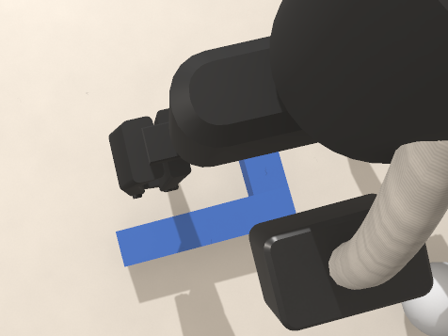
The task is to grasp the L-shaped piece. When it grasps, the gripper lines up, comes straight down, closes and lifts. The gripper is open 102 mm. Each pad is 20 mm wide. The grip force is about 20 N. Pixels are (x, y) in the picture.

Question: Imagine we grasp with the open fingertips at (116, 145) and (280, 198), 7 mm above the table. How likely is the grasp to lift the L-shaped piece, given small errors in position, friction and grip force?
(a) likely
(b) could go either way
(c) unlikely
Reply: c
